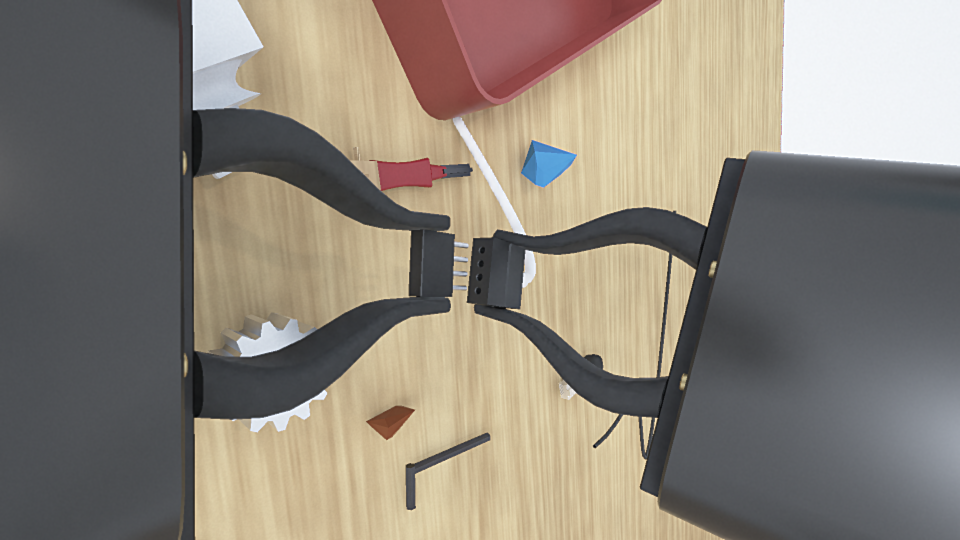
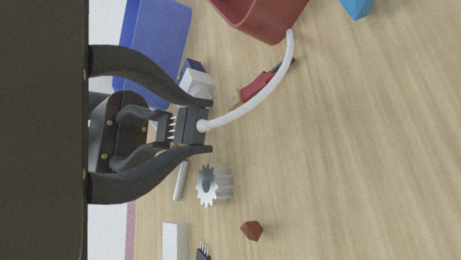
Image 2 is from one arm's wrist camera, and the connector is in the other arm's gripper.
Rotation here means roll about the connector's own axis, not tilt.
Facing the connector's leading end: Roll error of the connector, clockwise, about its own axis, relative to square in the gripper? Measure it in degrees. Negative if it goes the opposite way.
0
